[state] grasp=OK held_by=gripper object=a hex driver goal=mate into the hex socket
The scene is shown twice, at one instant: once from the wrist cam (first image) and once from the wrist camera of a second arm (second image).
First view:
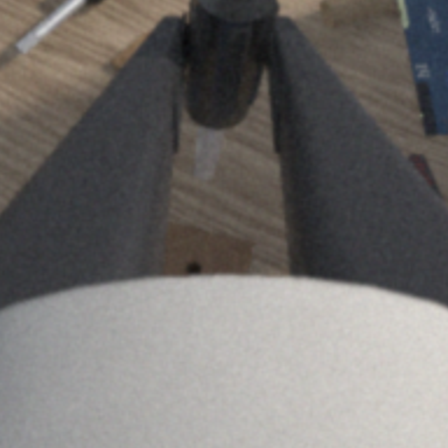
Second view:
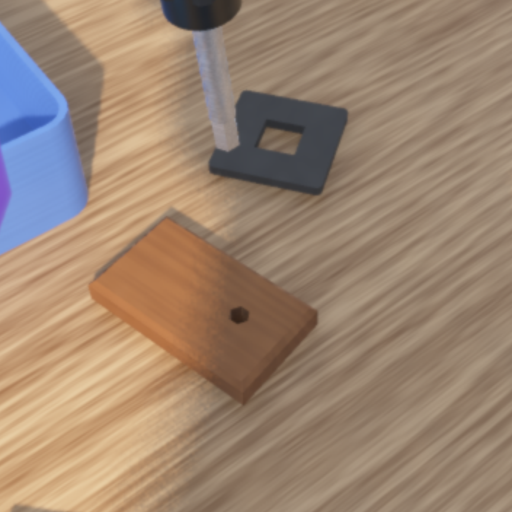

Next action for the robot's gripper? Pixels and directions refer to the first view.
Tilt the hex driver's tail end 5° left, pivoting on its tip. Twist it 15° clockwise, as seen from its tail end. Move the hex driver 5.7 mm left and 3.1 mm towards the camera. Then guide it straight in.
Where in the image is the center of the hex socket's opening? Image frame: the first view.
(193, 269)
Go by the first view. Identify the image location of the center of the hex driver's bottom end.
(203, 172)
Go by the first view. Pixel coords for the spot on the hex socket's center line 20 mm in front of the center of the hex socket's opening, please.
(191, 251)
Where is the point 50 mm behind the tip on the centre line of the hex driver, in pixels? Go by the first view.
(219, 86)
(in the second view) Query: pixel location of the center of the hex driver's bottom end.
(227, 142)
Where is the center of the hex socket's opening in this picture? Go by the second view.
(239, 315)
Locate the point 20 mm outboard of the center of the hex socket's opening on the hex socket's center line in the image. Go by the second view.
(235, 274)
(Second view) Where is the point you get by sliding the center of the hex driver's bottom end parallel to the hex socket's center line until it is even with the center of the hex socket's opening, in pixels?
(242, 333)
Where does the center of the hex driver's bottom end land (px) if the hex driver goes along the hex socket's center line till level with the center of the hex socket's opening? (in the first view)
(208, 260)
